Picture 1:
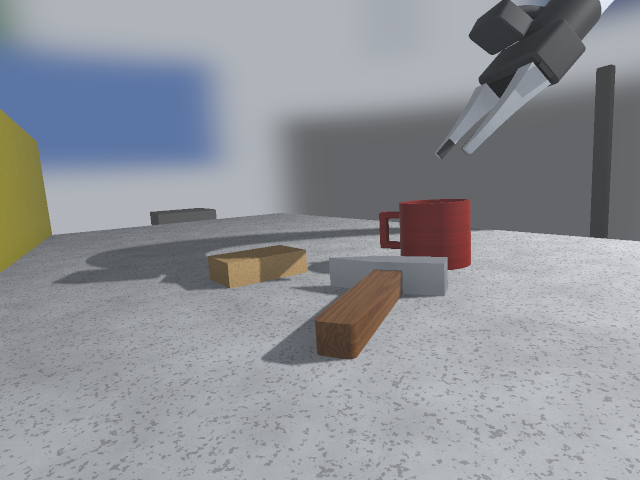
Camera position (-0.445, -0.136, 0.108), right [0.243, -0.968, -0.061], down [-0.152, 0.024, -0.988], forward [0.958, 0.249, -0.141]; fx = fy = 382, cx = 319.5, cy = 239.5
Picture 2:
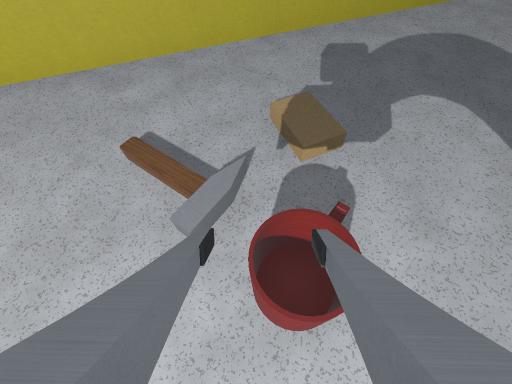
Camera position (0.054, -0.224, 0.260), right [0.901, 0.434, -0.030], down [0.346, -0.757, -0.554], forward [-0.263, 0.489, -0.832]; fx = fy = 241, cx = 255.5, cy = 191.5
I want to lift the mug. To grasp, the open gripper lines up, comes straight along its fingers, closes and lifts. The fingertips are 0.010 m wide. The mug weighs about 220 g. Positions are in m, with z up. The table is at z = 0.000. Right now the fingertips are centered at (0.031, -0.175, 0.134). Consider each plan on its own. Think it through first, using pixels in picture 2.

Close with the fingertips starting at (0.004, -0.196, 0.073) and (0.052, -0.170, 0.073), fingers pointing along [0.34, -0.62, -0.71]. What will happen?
Open fingertips: (220, 278) and (291, 274)
Their height above the table: 0.073 m
Way in: clear.
The fingers overlap it by 0.012 m from their tips.
Width at the pads: 0.005 m
Once gripped, the pads press on it about 5° from head-on.
Weight: about 220 g
Center of mass: (301, 269)
The pads can hold that.
Answer: It's held firmly, and lifts cleanly.

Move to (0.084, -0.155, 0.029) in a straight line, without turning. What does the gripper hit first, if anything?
Path of the gripper's tip: (262, 236) to (326, 287)
Height above the table: 0.134 m to 0.029 m
After 0.060 m, a finger hits the mug at (255, 273).
Answer: The mug

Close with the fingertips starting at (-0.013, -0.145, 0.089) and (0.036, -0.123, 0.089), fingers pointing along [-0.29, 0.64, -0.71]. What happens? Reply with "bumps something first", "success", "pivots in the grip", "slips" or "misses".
Open fingertips: (230, 207) and (296, 207)
Their height above the table: 0.089 m
Way in: clear.
Between the pads: nothing. They close 0.009 m to the side of it.
Answer: misses

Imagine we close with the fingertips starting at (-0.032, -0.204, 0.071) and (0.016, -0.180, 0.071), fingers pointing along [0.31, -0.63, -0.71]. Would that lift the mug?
Open fingertips: (175, 268) and (244, 267)
Their height above the table: 0.071 m
Way in: a finger hits the mug at (250, 246).
Answer: No

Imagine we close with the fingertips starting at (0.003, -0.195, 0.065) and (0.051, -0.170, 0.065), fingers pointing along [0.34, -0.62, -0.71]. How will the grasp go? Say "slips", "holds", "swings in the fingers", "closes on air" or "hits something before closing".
Open fingertips: (220, 280) and (289, 276)
Their height above the table: 0.065 m
Way in: clear.
The fingers overlap it by 0.024 m from their tips.
Width at the pads: 0.004 m
Once gripped, the pads press on it about 10° from head-on.
Weight: about 220 g
Center of mass: (301, 269)
The pads can hold that.
Answer: holds
